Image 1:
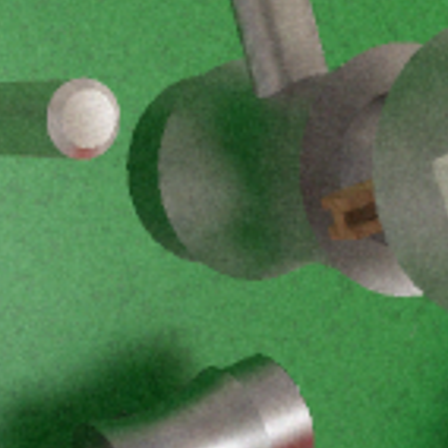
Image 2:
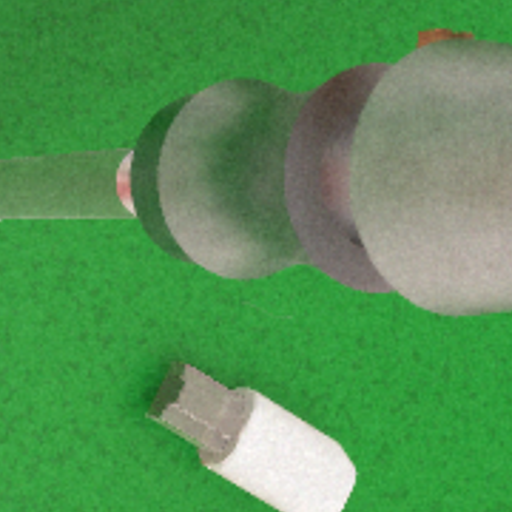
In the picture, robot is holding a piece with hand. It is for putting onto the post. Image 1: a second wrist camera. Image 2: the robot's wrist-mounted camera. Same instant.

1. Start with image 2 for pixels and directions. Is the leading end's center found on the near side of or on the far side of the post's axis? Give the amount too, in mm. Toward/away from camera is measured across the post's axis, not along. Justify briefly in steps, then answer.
Image 2: leading end at (204, 179), post at (153, 181)
Image 1: leading end at (209, 168), post at (88, 118)
Let g be the gap along the axis, d the offset away from image 2's camera, and s the offset downward in image 2
s ≈ 0.0 mm
In image 2 it looks 6.0 mm out along the axis: 0.46 g + 0.89 d = 6.0
In image 1 it looks 12.7 mm out along the axis: 0.44 g - 0.37 d + 0.82 s = 12.7
Solving: g = 24.1 mm, d = -5.7 mm
So: Near side, 5.7 mm
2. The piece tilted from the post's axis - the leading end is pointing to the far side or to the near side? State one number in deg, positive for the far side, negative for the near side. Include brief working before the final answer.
Leading end at (204, 179)
50 mm back along its center line: (488, 177)
If it were straight, that would be at (480, 165)
The difference has a component of 7.3 px to the far side
At about 9.0 px/mm, that's 7.3 / 9.0 = 0.8 mm
Its tail end leans asin(0.8 / 50) = 1° that way, so its leading end points to the near side
So: -1
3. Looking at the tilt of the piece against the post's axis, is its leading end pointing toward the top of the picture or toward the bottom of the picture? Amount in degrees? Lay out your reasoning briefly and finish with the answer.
Leading end at (204, 179)
50 mm back along its center line: (488, 177)
If it were straight, that would be at (480, 165)
The difference has a component of 12.3 px toward the bottom of the picture
At about 11.2 px/mm, that's 12.3 / 11.2 = 1.1 mm
Its tail end leans asin(1.1 / 50) = 1° that way, so its leading end points toward the top of the picture
So: Up, 1 degree
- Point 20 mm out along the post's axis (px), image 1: (171, 118)
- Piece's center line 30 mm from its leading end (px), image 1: (378, 169)
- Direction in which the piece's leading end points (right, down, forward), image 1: [-0.43, 0.01, 0.90]
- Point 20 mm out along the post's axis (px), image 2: (230, 178)
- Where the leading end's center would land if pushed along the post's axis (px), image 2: (113, 183)
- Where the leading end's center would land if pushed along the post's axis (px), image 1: (107, 163)
